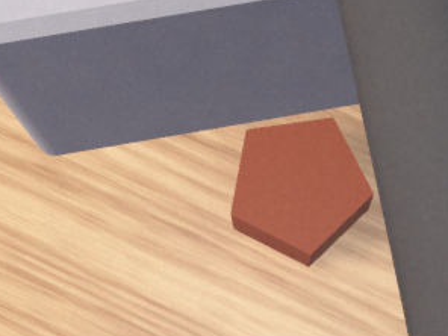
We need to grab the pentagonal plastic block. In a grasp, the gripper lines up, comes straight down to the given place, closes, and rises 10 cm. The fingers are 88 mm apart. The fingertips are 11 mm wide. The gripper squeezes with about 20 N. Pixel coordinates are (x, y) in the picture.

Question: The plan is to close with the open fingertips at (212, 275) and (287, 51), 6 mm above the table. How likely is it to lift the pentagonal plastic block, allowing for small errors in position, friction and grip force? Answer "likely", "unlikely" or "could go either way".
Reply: likely
